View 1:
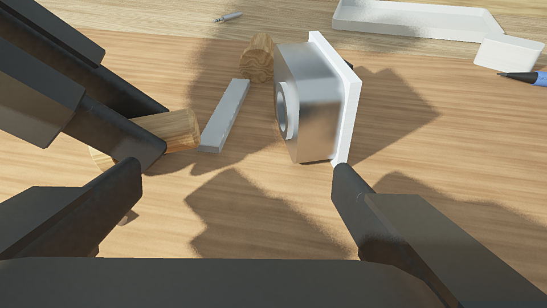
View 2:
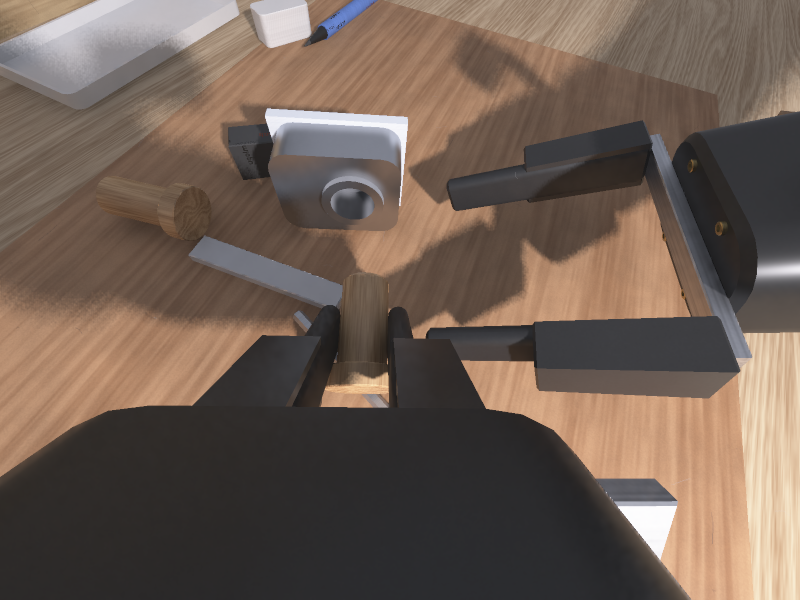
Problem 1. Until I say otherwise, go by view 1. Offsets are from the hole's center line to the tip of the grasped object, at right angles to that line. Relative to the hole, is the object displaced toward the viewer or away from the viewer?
Toward the viewer

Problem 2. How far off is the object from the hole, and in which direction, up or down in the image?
4 mm down

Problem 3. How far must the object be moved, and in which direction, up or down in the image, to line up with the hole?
4 mm up

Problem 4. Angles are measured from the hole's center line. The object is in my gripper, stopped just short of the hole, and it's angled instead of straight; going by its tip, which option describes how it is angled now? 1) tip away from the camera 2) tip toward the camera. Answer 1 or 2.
2

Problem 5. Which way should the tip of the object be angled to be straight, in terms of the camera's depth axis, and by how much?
Away from the camera, 3°

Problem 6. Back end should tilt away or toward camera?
toward

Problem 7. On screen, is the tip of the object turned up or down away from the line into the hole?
up
